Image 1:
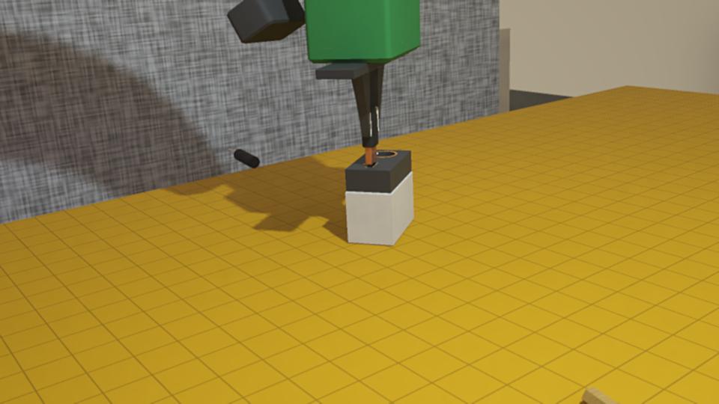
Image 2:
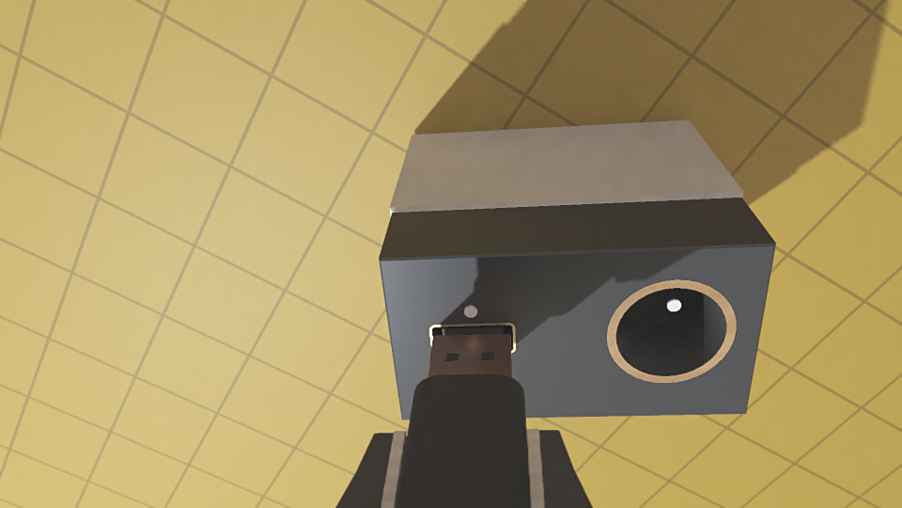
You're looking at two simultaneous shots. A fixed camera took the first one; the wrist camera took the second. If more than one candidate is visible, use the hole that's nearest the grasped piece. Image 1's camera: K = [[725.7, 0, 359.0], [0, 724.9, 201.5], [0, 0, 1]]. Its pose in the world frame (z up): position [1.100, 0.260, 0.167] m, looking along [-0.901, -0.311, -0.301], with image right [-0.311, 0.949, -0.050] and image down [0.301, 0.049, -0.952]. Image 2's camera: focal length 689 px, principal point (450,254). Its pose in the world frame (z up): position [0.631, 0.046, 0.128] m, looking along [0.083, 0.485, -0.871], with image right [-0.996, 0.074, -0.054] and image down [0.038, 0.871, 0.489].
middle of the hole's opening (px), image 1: (371,164)
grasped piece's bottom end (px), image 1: (371,162)
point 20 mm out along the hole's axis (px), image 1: (370,136)
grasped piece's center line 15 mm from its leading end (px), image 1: (370,141)
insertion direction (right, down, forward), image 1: [0.05, 0.95, 0.30]
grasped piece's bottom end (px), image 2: (472,345)
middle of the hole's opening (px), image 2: (472,339)
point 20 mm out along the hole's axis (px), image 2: (468,429)
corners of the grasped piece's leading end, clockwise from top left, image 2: (432,334), (510,332), (511,356), (435,358)
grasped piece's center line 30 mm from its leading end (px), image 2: (463,500)
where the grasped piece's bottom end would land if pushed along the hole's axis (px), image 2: (472,338)
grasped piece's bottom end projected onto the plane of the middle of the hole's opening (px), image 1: (371,164)

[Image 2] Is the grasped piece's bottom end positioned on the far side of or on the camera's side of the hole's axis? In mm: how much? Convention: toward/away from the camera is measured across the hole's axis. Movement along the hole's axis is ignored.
camera's side, 0.1 mm
